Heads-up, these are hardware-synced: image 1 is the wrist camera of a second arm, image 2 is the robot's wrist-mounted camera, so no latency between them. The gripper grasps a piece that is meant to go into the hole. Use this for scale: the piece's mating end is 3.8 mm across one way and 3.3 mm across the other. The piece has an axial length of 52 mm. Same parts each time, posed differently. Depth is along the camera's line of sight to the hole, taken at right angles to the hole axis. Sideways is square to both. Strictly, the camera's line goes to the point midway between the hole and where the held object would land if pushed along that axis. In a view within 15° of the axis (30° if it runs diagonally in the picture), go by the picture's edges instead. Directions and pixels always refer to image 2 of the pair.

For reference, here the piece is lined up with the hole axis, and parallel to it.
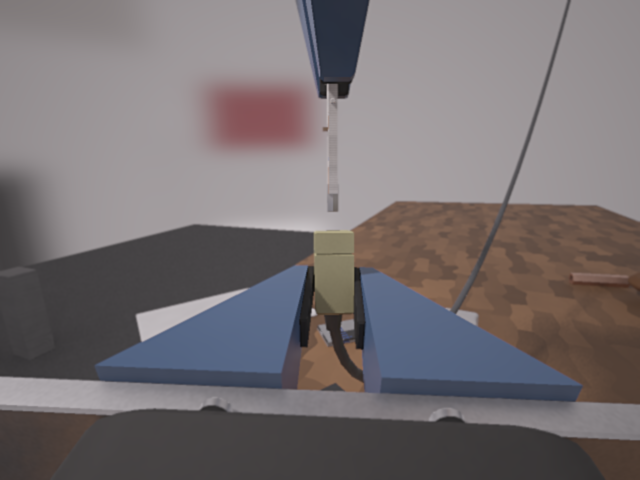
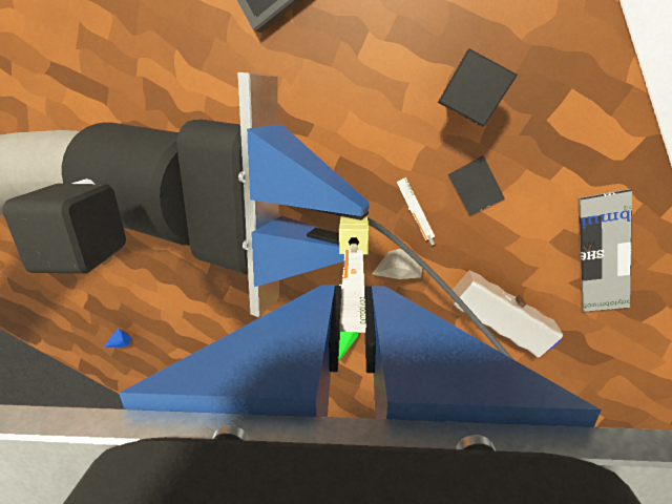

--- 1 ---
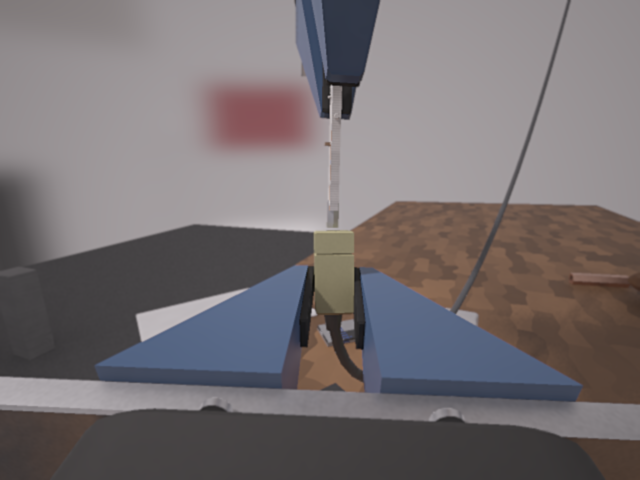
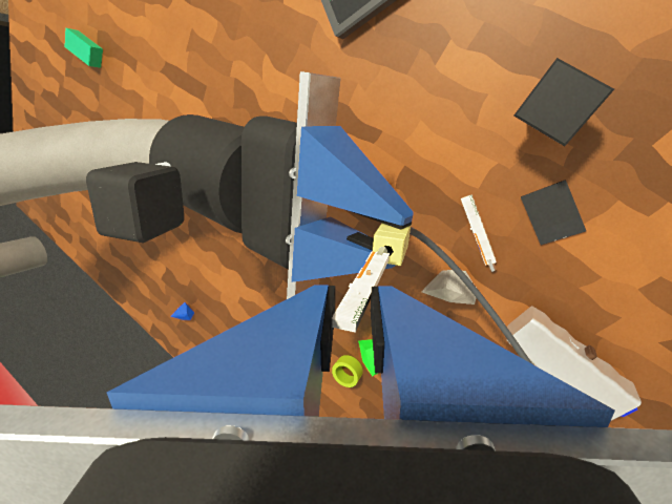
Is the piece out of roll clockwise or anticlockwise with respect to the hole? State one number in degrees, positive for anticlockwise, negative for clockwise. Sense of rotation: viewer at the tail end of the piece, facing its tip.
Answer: 2
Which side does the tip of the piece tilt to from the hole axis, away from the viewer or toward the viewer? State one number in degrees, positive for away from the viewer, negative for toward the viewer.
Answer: -2
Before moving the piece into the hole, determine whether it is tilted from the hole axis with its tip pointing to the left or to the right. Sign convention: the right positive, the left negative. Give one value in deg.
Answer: 0
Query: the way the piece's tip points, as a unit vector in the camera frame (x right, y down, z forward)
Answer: [0.32, -0.38, 0.87]
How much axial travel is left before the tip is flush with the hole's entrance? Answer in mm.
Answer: 1 mm

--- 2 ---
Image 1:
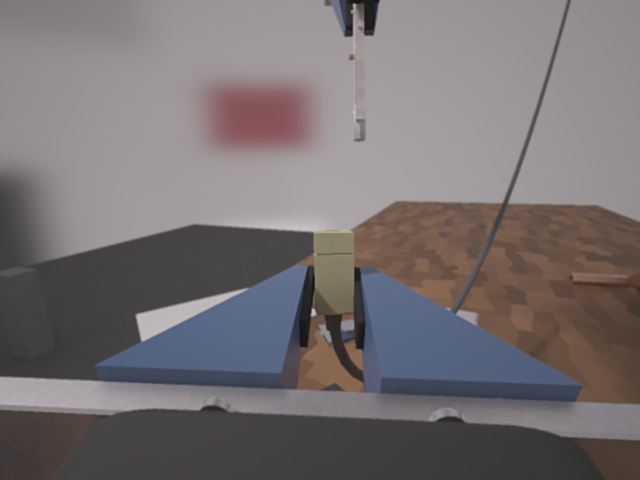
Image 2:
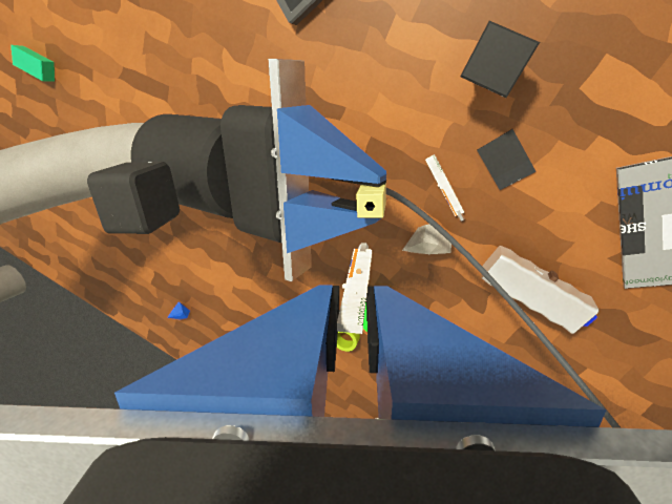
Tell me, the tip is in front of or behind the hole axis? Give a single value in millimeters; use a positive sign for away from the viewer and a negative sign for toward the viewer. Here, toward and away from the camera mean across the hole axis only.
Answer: 8
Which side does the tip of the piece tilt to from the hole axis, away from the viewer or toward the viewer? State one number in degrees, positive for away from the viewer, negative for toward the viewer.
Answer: 1
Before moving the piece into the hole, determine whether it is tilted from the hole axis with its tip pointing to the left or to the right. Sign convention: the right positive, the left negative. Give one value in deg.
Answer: -2
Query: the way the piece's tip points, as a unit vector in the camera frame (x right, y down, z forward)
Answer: [0.14, -0.42, 0.90]
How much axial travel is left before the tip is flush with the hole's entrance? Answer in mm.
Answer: 27 mm

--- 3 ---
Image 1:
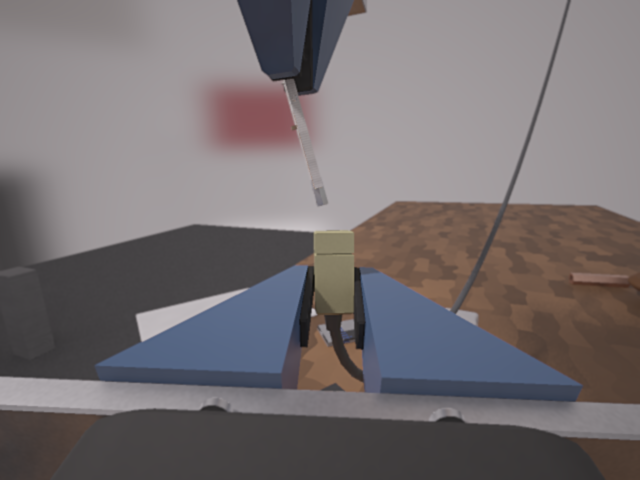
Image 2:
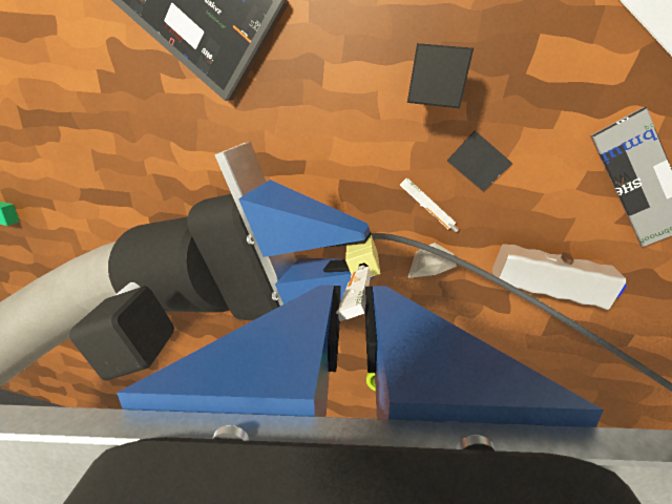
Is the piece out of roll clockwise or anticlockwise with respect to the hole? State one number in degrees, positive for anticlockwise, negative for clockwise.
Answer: 3
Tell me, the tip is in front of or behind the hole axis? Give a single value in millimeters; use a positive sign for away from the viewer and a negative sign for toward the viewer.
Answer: -3
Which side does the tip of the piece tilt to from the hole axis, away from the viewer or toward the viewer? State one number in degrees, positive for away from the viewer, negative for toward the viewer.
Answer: 15
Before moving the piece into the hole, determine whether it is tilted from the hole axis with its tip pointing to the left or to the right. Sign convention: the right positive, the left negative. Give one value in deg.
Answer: 4
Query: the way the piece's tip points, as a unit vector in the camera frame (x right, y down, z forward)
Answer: [0.14, -0.16, 0.98]
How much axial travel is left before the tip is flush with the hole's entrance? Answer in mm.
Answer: 8 mm

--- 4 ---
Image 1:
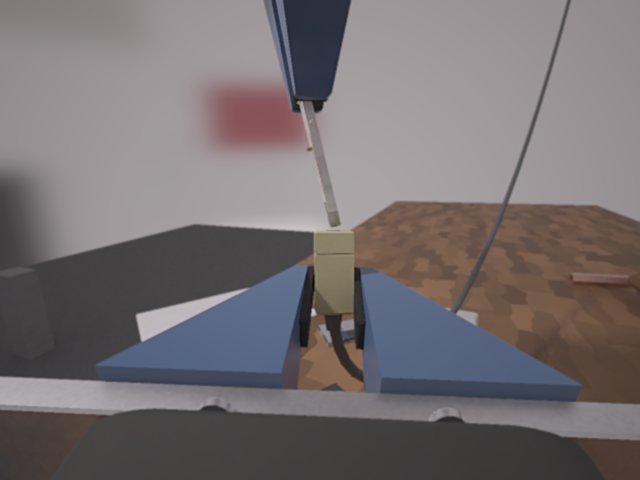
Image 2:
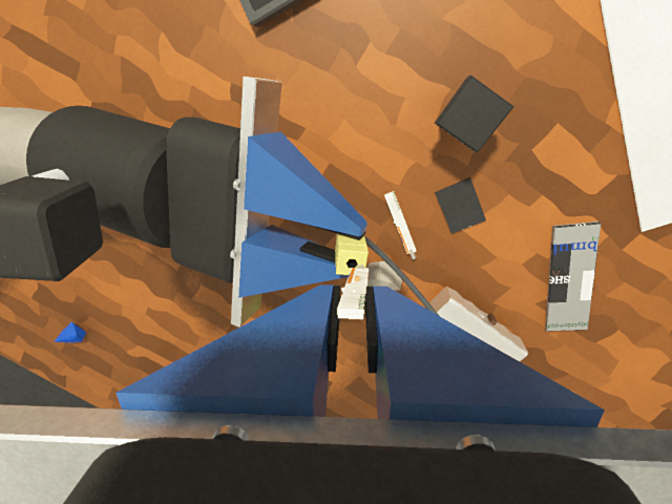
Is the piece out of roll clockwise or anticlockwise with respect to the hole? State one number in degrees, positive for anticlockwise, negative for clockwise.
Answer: 6
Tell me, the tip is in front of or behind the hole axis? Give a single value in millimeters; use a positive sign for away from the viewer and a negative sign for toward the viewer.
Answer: 2
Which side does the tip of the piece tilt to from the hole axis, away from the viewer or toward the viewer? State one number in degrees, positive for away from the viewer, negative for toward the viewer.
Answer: 16
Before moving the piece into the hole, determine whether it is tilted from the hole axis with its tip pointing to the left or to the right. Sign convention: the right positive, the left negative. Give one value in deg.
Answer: 5
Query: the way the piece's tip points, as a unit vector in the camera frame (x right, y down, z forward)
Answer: [0.12, -0.18, 0.98]
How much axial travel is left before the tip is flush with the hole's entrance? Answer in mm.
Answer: 1 mm

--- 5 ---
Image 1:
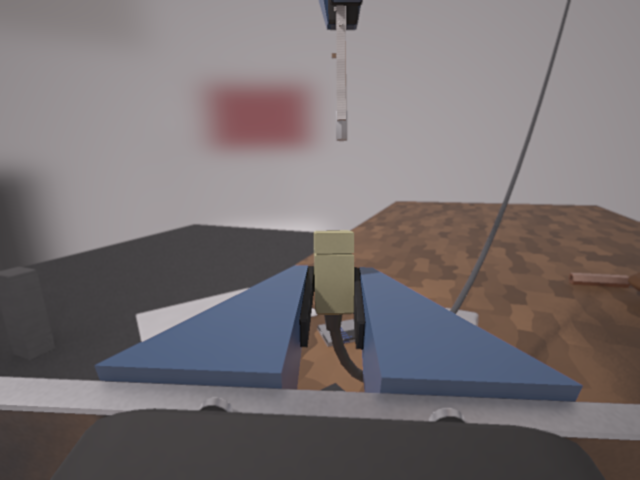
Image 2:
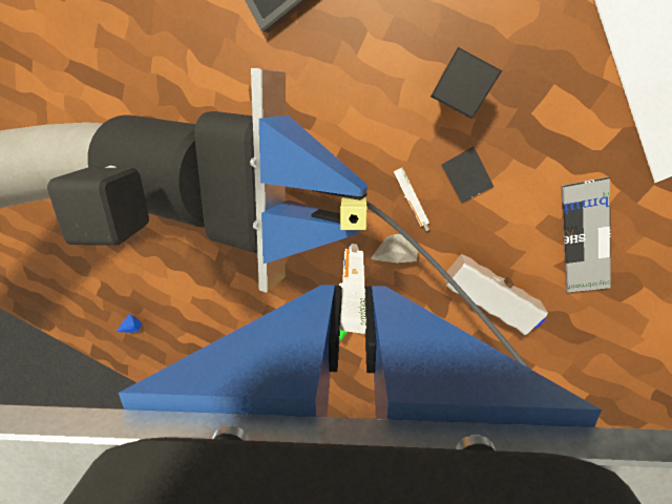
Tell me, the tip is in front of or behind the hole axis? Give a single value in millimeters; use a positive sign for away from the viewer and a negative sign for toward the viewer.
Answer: 3
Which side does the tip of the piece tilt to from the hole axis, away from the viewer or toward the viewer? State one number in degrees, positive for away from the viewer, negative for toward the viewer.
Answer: 0
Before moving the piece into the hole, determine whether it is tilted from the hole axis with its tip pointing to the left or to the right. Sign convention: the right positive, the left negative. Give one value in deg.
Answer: 0
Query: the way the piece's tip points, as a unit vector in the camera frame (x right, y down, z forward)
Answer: [0.05, -0.41, 0.91]
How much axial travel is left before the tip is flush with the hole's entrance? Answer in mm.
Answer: 27 mm
